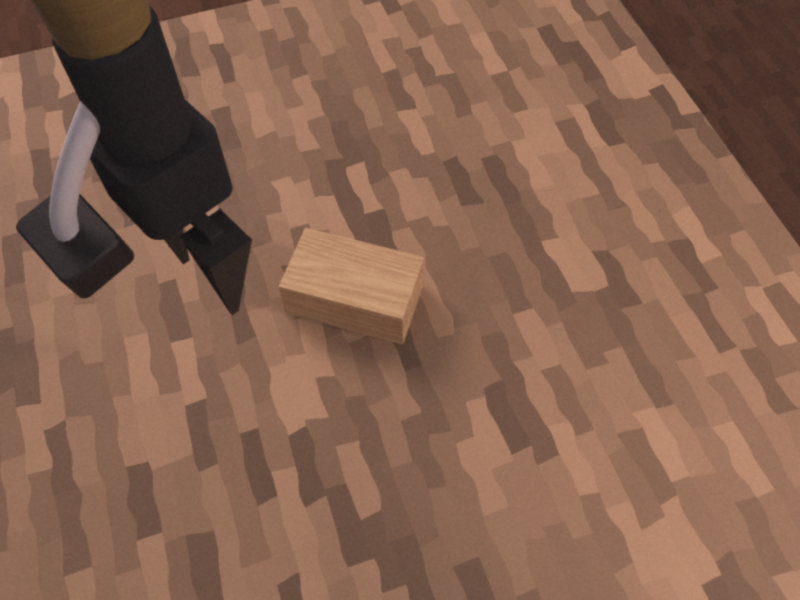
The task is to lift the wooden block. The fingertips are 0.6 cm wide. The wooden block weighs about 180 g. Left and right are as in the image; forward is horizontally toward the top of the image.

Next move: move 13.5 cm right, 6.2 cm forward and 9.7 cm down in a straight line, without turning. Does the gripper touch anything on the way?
Yes
